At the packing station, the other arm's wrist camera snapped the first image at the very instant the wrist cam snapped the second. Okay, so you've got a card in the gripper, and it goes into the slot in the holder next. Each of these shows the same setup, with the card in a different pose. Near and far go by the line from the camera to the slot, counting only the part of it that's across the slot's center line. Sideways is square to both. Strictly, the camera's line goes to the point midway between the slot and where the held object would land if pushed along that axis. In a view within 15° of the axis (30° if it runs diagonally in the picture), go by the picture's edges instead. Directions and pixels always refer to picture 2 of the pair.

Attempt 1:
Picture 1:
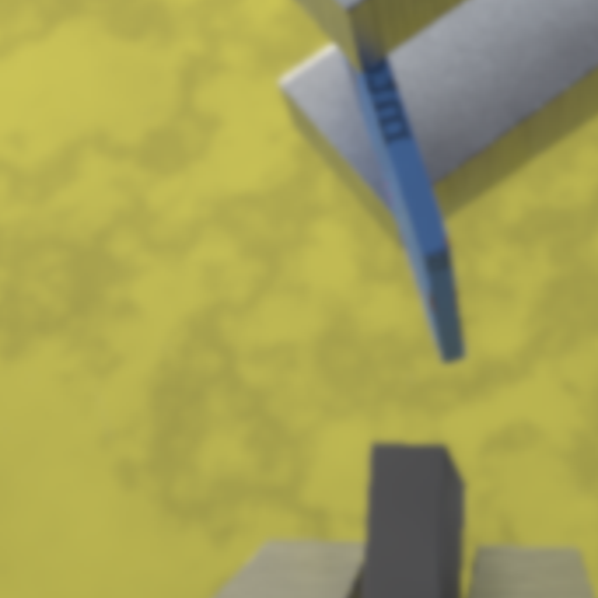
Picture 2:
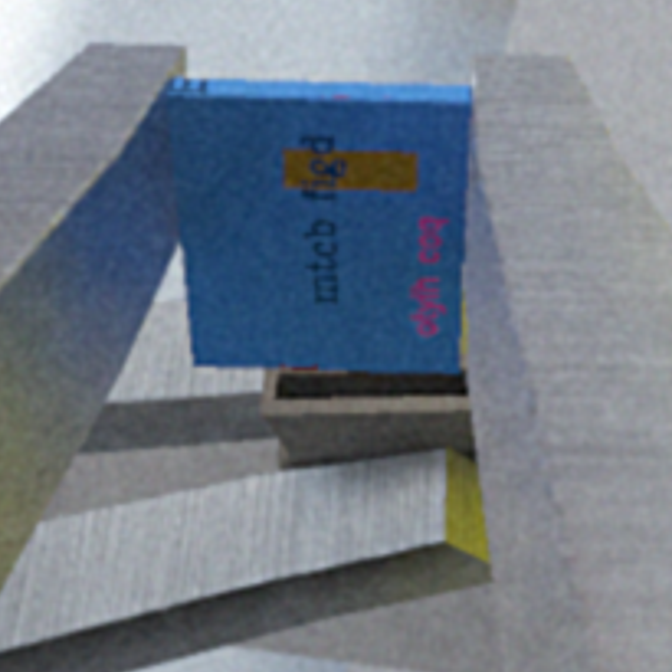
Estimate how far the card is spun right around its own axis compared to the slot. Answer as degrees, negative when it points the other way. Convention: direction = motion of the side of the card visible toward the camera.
1
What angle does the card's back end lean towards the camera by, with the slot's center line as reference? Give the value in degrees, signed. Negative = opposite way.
-14
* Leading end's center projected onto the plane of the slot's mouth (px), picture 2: [348, 402]
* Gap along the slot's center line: 11.1 mm

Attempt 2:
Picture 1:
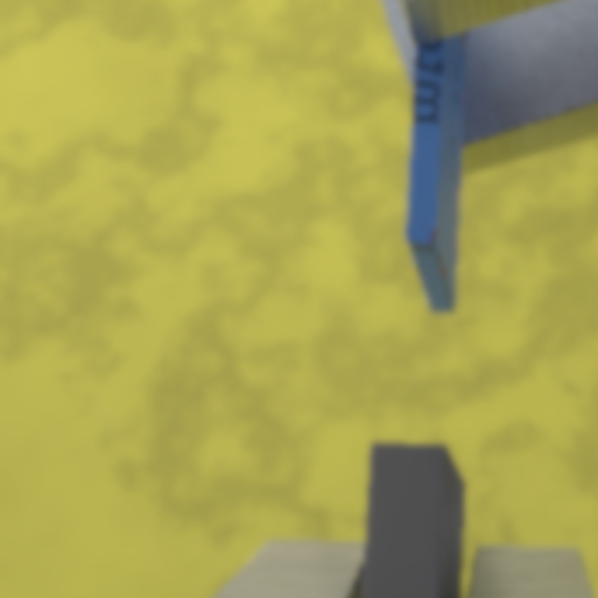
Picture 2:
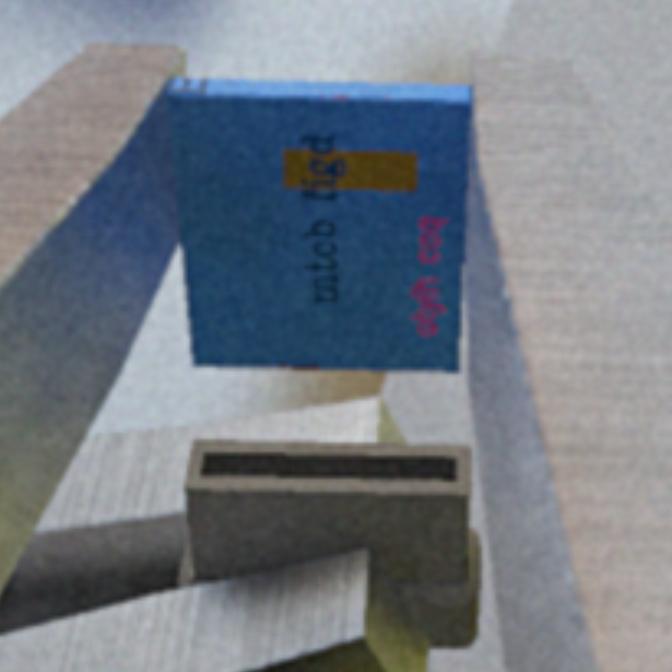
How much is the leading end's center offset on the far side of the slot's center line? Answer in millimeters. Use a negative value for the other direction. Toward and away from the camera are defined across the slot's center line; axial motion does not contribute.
0.0
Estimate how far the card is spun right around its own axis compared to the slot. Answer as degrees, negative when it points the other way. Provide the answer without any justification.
0
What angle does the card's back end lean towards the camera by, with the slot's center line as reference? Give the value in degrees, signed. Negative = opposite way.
0
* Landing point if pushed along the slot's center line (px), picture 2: [330, 466]
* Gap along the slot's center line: 14.8 mm

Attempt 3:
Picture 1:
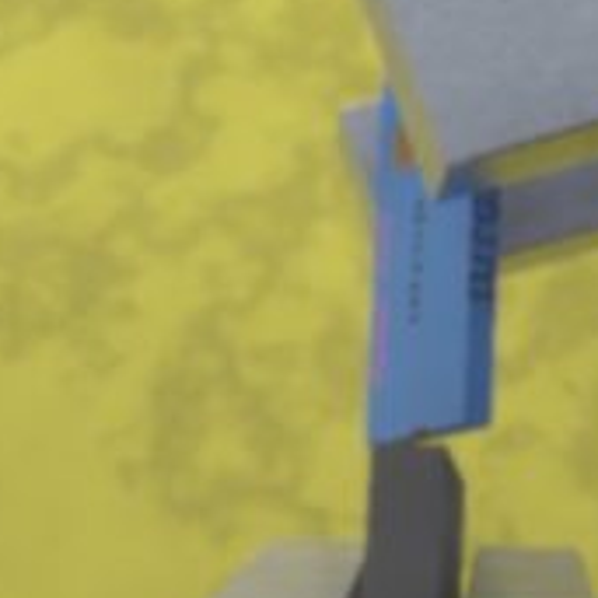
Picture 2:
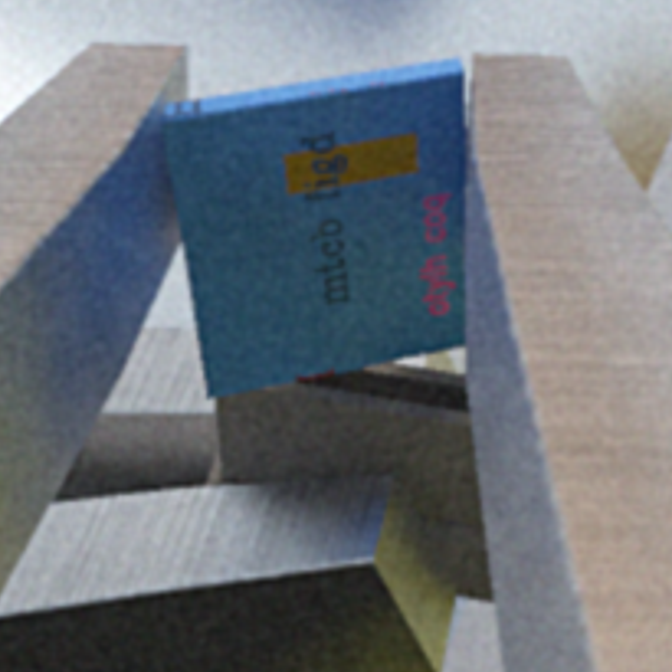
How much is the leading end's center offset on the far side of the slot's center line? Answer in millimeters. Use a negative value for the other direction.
0.6
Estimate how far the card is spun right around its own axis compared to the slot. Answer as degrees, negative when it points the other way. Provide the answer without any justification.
23
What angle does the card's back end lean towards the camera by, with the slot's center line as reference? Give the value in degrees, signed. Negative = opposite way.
-1
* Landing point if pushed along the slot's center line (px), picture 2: [341, 377]
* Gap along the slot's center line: 1.8 mm

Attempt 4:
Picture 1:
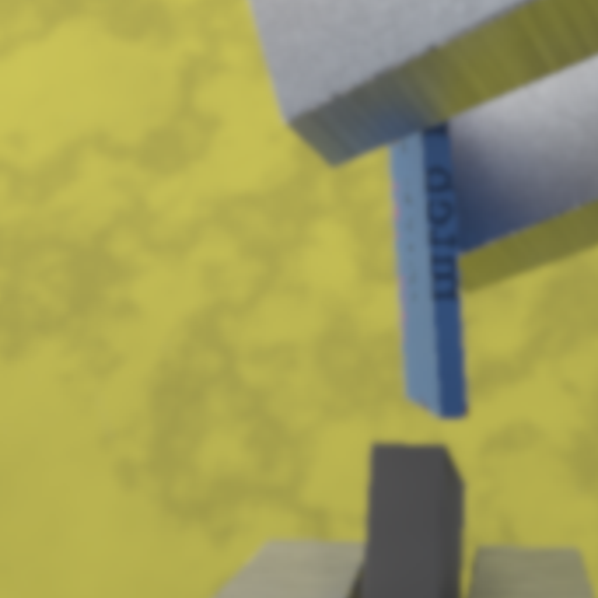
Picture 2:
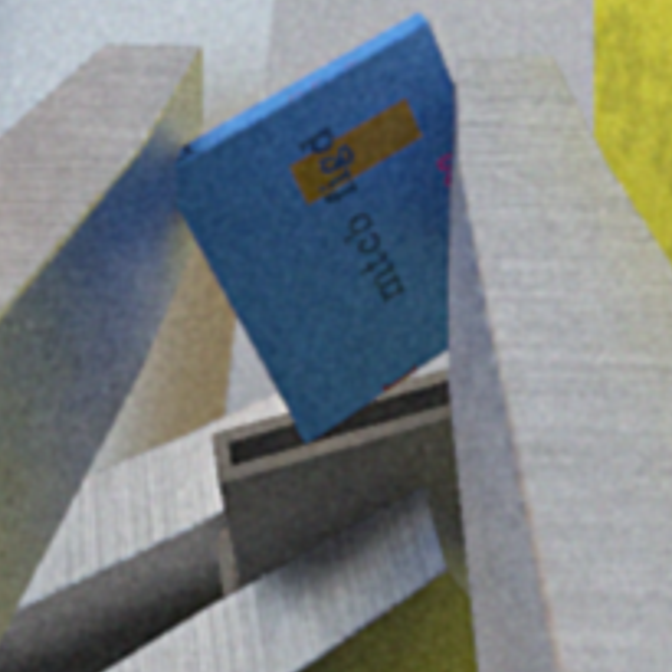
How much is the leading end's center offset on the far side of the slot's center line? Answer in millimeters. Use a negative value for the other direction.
0.6
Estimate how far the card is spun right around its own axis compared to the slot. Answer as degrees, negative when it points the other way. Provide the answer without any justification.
11
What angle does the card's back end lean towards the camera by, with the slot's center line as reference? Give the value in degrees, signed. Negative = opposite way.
-4
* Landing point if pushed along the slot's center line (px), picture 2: [424, 400]
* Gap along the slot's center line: 5.4 mm
